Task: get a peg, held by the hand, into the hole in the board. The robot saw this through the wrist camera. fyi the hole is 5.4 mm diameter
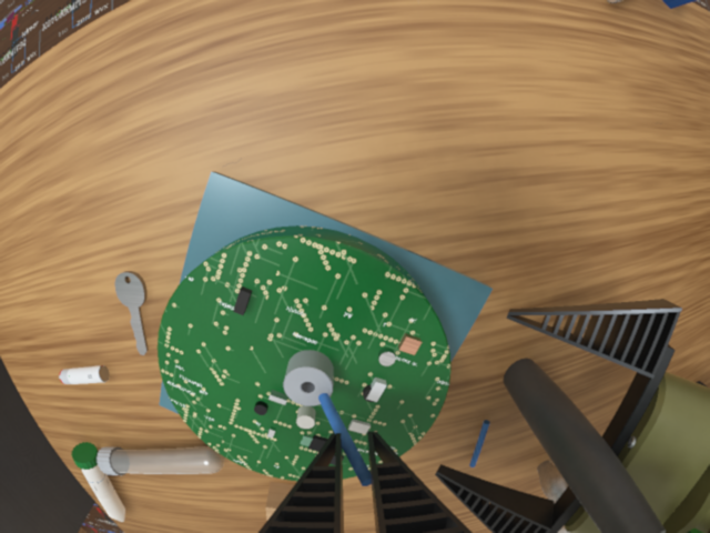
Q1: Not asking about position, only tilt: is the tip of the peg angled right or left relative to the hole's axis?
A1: Left
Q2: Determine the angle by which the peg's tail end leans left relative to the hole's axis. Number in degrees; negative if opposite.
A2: -21
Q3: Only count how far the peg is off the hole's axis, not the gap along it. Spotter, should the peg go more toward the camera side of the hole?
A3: Yes
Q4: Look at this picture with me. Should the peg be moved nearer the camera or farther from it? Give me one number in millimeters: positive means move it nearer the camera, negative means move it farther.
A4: +2.9 mm
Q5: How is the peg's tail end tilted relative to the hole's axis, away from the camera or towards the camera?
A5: Away
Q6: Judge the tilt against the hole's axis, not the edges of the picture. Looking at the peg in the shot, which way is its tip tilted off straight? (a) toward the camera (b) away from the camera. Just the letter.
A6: a
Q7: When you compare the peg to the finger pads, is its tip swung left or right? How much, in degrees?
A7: Left, 20°
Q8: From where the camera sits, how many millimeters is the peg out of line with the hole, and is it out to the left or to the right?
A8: 6.2 mm, to the right
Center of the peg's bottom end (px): (323, 396)
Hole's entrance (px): (308, 388)
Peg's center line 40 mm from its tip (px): (366, 479)
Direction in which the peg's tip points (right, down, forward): [-0.39, -0.36, 0.85]
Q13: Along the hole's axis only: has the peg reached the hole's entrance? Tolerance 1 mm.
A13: Yes
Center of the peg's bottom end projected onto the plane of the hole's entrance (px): (323, 395)
